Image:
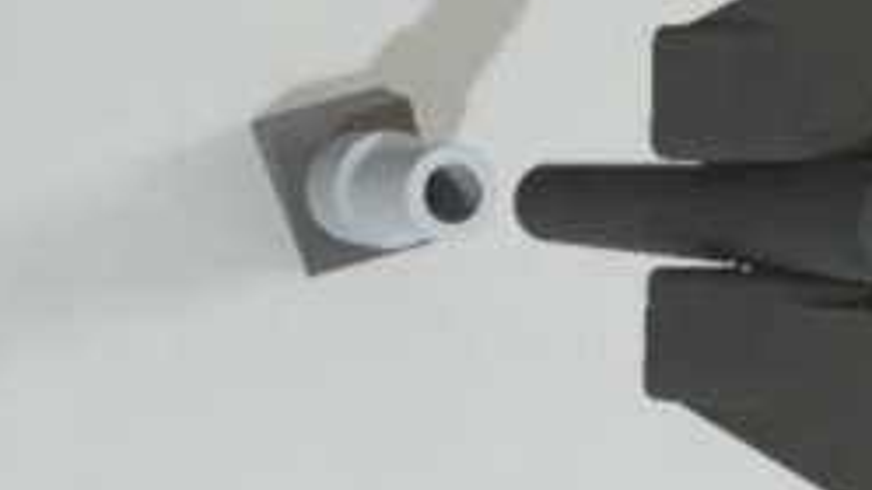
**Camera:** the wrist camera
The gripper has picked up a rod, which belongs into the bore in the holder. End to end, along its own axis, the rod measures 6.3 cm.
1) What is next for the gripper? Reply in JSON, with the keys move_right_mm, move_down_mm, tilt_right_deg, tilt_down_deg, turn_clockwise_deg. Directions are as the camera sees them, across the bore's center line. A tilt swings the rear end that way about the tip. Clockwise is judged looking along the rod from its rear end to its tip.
{"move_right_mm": 7.6, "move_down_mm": 0.2, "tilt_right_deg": -1, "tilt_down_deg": 0, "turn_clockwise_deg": 0}
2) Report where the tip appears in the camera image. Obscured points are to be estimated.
(548, 202)
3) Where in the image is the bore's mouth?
(453, 193)
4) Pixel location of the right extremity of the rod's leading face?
(578, 201)
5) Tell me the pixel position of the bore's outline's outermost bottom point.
(453, 224)
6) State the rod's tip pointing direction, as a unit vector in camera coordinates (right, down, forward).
[-0.25, -0.03, 0.97]
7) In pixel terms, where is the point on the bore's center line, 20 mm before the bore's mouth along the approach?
(502, 196)
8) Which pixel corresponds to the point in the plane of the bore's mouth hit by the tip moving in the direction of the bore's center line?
(391, 191)
